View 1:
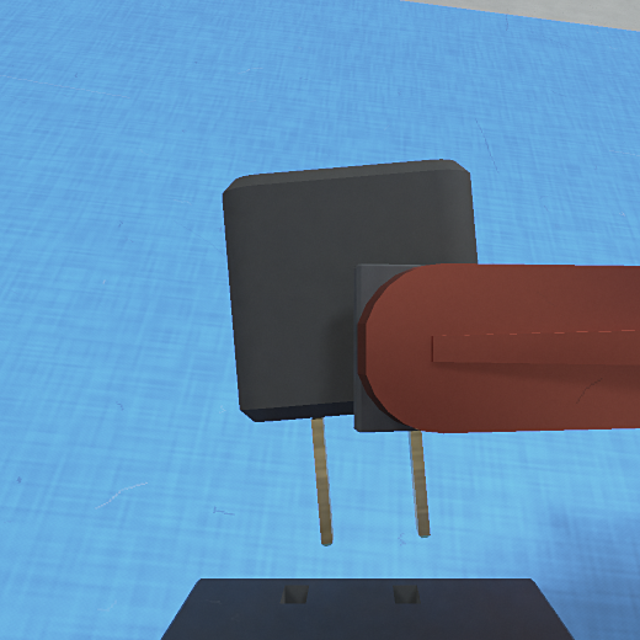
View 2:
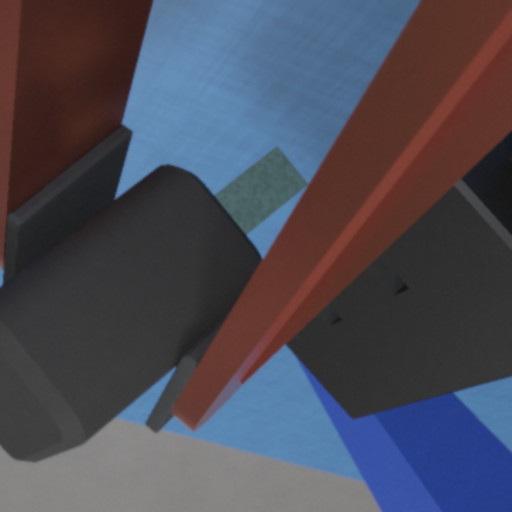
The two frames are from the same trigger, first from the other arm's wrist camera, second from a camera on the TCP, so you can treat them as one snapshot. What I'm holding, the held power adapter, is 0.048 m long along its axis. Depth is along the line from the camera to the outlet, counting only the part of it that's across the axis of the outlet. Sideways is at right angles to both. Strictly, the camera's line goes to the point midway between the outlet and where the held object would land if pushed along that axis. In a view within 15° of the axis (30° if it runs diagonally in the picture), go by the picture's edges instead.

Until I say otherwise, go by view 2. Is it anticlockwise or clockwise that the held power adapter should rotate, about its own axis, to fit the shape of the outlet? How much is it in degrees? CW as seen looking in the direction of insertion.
0 degrees
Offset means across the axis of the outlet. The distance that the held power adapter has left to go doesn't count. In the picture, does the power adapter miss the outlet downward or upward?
It misses upward in the picture.
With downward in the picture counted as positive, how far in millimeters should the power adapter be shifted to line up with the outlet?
+18 mm
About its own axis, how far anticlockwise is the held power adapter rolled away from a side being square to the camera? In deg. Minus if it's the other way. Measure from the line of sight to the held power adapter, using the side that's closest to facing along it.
1
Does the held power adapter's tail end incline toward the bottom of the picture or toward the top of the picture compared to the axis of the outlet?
Up
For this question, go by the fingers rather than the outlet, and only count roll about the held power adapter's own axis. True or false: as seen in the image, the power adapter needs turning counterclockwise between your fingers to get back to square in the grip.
True
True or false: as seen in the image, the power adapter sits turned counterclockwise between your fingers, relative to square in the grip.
False
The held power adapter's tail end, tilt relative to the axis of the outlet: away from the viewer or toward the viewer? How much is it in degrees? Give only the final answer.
Away, 4 degrees
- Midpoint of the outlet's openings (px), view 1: (350, 593)
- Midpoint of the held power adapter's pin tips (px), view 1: (375, 538)
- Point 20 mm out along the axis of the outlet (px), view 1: (350, 419)
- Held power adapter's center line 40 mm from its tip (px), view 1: (350, 238)
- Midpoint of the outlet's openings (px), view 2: (348, 288)
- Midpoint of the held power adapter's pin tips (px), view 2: (264, 188)
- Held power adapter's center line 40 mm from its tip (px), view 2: (45, 364)
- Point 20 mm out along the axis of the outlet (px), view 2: (262, 376)
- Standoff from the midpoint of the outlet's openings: 2 mm
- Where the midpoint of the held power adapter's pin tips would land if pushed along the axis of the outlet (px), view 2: (275, 179)
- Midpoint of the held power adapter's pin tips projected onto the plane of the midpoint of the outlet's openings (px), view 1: (375, 556)
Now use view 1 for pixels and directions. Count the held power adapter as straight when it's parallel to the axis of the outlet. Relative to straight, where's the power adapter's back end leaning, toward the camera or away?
It's leaning away from the camera.
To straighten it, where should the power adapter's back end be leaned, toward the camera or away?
It should be leaned toward the camera.
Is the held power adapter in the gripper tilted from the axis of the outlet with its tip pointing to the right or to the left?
Right
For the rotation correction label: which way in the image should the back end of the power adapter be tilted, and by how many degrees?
Right, 5°
